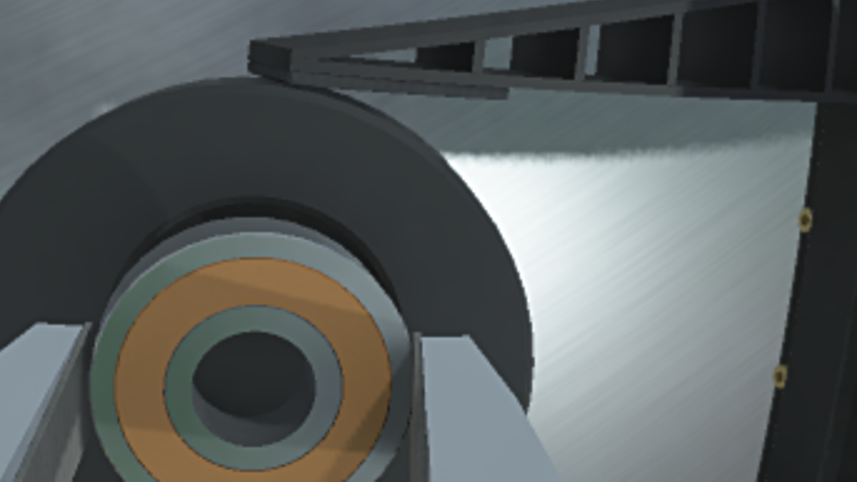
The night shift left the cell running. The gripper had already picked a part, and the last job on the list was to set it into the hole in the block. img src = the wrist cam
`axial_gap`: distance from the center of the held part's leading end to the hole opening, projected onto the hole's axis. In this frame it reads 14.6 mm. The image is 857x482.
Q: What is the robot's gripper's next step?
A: Tilt the part's back end 6 degrees left and 3 degrees away from the camera, pivoting on its leading end. Shift the part 1.0 mm away from the camera. Then push it straight in.
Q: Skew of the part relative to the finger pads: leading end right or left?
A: left
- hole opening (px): [252, 340]
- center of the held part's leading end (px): [247, 363]
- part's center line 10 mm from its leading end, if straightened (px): [243, 386]
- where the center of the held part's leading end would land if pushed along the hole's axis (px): [253, 333]
